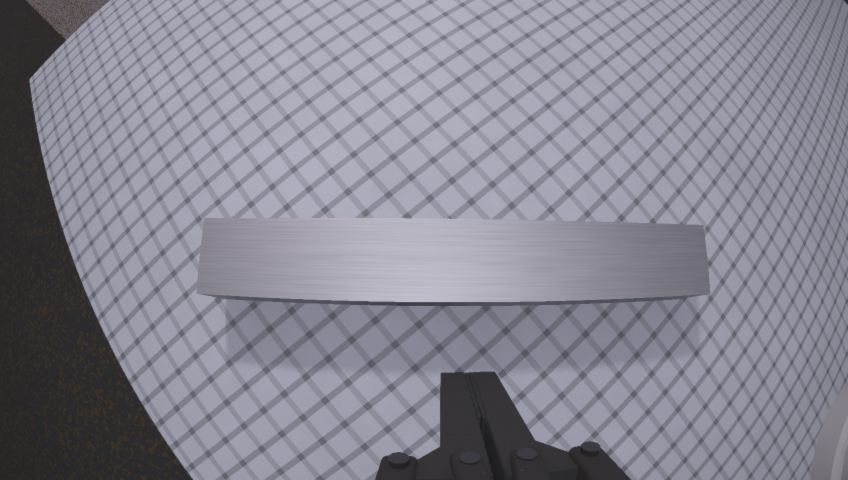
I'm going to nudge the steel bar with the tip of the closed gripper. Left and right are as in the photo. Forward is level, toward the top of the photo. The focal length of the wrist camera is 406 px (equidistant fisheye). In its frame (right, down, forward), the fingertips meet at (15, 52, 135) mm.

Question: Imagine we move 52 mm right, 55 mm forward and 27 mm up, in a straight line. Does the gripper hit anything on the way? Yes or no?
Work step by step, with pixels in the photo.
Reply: Path of the gripper's tip: (467, 389) to (629, 219)
Height above the table: 15 mm to 41 mm
Nothing is in the way.
Answer: No

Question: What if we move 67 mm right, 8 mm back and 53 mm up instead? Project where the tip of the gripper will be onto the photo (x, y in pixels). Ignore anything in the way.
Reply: (724, 418)
